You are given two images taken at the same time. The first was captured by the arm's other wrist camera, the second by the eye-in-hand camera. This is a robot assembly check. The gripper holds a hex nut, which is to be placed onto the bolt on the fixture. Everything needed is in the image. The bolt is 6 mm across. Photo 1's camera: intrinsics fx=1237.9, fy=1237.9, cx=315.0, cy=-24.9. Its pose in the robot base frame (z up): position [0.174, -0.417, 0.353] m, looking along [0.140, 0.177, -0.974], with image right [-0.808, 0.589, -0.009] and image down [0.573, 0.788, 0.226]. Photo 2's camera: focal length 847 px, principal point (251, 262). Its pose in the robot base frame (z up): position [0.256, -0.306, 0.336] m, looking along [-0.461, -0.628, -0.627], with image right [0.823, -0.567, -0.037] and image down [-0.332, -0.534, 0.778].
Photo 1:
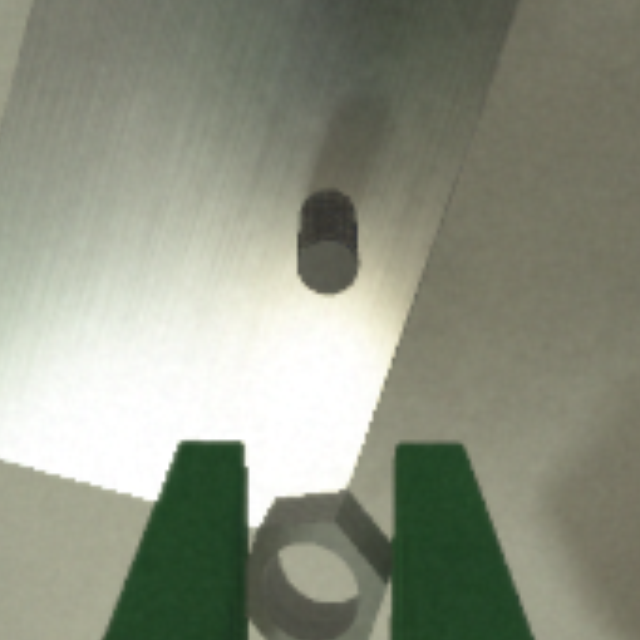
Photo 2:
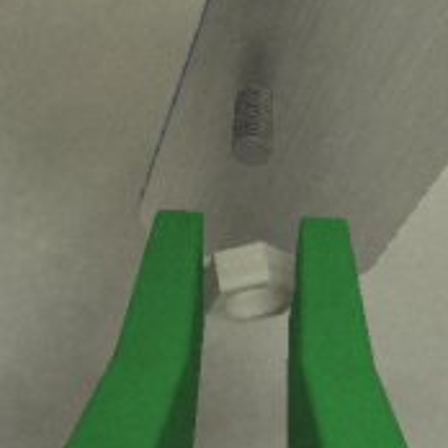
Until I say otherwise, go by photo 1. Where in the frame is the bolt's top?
(327, 267)
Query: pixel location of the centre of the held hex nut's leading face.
(325, 556)
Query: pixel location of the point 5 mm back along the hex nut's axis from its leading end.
(309, 592)
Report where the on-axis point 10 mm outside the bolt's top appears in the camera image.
(327, 321)
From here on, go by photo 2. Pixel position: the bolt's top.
(251, 152)
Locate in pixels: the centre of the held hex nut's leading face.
(246, 264)
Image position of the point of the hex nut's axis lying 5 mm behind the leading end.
(253, 302)
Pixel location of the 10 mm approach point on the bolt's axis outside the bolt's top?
(248, 203)
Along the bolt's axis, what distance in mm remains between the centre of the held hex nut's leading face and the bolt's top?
28 mm
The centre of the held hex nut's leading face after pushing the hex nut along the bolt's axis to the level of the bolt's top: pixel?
(254, 105)
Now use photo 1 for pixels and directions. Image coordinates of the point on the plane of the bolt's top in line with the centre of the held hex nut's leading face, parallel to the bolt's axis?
(325, 354)
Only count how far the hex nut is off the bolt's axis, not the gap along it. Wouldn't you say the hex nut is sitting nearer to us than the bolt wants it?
No
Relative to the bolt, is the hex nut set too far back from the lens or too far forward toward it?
Too far back from the lens, 9 mm.
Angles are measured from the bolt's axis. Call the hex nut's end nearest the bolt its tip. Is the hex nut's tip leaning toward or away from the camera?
It's leaning away from the camera.
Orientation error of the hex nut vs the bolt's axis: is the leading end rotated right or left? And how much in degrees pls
12 deg right
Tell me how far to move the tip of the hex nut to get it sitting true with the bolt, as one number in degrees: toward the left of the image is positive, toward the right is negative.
12°
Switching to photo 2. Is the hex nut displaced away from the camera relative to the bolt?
No
